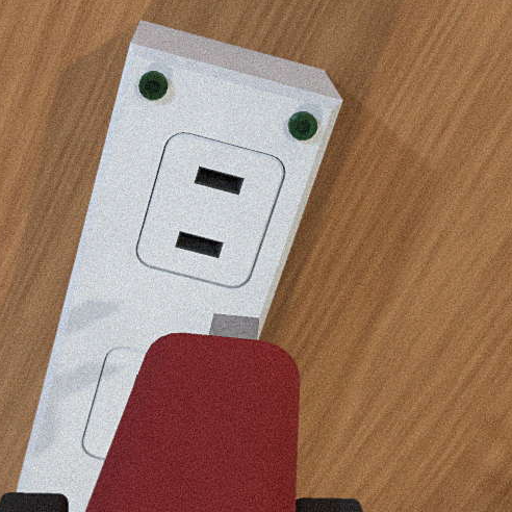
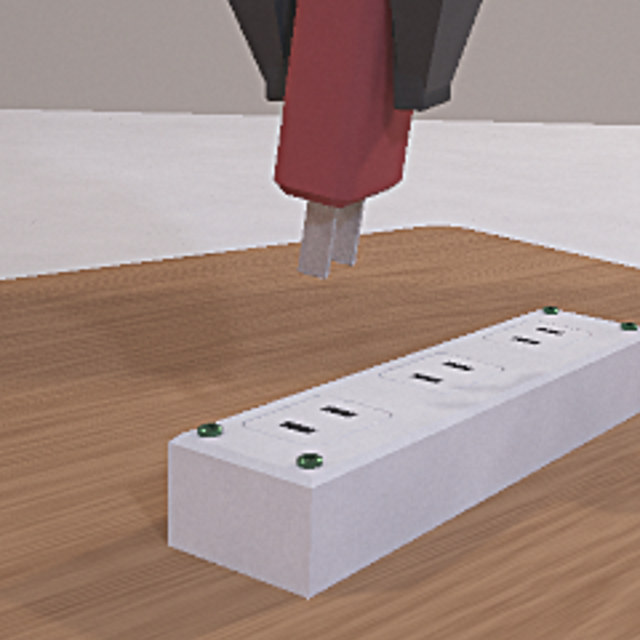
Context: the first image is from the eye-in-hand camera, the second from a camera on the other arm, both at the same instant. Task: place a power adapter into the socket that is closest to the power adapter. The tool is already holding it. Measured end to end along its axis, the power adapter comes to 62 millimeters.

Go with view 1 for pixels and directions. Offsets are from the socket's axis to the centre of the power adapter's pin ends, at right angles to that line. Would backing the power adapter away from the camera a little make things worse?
Yes

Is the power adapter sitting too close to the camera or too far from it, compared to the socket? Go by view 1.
Too far

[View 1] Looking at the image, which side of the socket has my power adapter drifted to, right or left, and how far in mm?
Right, 3 mm

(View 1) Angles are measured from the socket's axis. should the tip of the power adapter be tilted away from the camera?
no

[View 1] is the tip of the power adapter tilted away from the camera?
yes

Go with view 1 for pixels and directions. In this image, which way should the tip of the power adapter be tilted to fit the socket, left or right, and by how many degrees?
Left, 8 degrees

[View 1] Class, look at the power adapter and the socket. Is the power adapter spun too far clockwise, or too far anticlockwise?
anticlockwise

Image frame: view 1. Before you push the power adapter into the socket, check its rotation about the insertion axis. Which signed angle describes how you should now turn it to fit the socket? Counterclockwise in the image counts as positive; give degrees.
-15°

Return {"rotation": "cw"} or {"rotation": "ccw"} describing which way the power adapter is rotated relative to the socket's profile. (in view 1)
{"rotation": "ccw"}
